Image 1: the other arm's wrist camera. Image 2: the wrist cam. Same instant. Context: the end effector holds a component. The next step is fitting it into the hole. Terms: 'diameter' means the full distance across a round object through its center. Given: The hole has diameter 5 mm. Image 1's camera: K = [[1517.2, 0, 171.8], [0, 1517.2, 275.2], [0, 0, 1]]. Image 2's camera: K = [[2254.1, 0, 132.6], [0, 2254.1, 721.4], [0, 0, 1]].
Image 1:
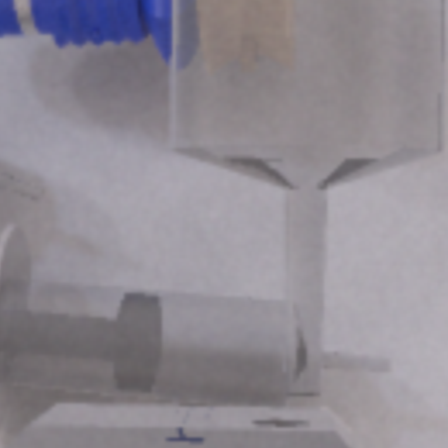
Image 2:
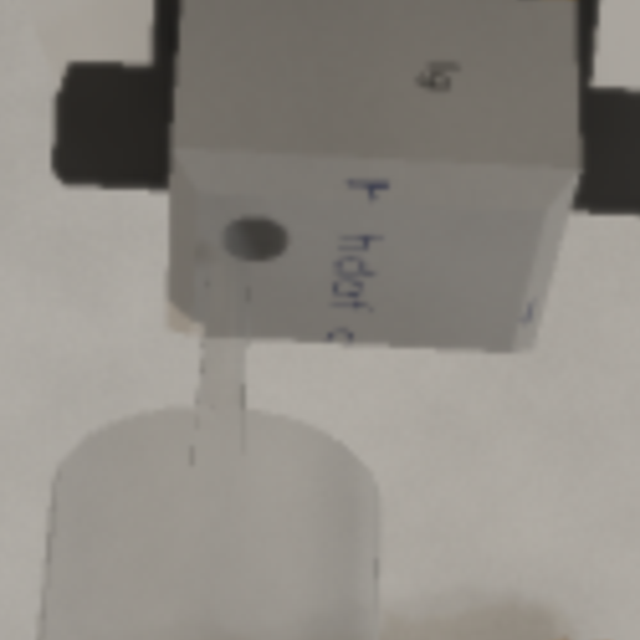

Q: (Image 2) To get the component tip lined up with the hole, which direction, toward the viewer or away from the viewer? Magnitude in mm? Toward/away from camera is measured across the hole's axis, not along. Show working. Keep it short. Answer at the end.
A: Image 2: tip at (228, 272), hole at (255, 239)
Image 1: tip at (302, 394), hole at (281, 423)
Let g be the gap along the axis, d the offset away from image 2's camera, and s the offset to the right in image 2
s ≈ -1.8 mm
In image 2 it looks 2.4 mm out along the axis: 0.77 g + 0.64 d = 2.4
In image 1 it looks 2.4 mm out along the axis: 0.99 g + 0.12 d = 2.4
Solving: g = 2.3 mm, d = 1.0 mm
So: Toward, 1.0 mm
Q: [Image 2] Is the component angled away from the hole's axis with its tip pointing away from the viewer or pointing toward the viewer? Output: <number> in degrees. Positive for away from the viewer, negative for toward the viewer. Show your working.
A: If it were straight, the component would be seen about 51° from end-on
It's seen about 51° from end-on
Its rear end leans 51 - 51 = 0°
So: 0
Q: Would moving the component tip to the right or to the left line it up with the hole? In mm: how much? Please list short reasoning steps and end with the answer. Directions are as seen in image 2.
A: Tip at (228, 272), hole at (255, 239)
Gap along the axis ≈ 2.3 mm
Pushed straight in, it lands at (230, 247)
Its miss has a component of 24.8 px to the left
Scale that way ≈ 13.78 px/mm
Offset = 24.8 / 13.78 = 1.8 mm
So: Right, 1.8 mm
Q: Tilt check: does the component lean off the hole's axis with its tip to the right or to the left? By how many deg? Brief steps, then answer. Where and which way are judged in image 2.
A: Tip at (228, 272)
20 mm back along its center line: (215, 502)
If it were straight, that would be at (215, 504)
The difference has a component of 0.1 px to the left
At about 14.66 px/mm, that's 0.1 / 14.66 = 0.0 mm
Its rear end leans asin(0.0 / 20) = 0° that way
So: 0°
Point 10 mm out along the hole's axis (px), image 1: (282, 301)
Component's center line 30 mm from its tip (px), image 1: (307, 31)
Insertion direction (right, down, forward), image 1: [-0.01, 1.00, 0.02]
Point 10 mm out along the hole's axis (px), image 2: (249, 351)
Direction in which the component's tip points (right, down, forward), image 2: [0.06, -0.88, 0.47]
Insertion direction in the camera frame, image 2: [0.06, -0.88, 0.46]
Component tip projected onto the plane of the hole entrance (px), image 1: (302, 421)
